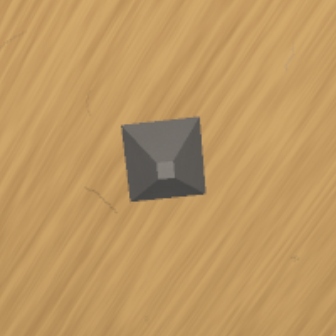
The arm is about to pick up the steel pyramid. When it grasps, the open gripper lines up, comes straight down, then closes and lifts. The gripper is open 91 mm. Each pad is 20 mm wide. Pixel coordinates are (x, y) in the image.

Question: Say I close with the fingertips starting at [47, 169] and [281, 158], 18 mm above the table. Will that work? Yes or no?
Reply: Yes
